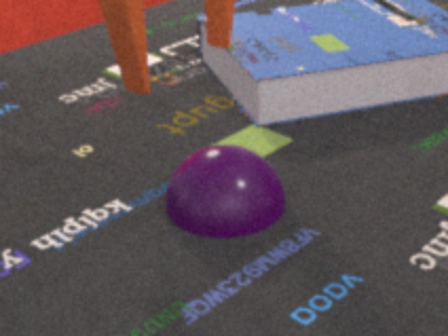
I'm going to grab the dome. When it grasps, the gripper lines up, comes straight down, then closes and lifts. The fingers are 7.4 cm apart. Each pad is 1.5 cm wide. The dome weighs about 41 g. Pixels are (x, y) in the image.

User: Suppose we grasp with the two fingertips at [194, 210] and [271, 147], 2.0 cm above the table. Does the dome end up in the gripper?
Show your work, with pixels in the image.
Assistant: Way in: clear.
The fingers overlap it by 1.2 cm from their tips.
They meet a corner or a slope.
That's too steep for friction to hold.
Answer: No
